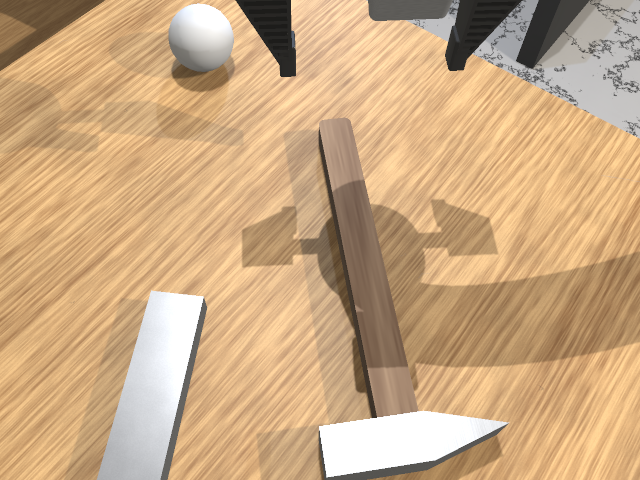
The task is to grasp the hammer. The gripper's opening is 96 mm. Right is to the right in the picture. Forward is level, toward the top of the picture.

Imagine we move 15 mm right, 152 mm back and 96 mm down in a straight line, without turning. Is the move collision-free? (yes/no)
yes
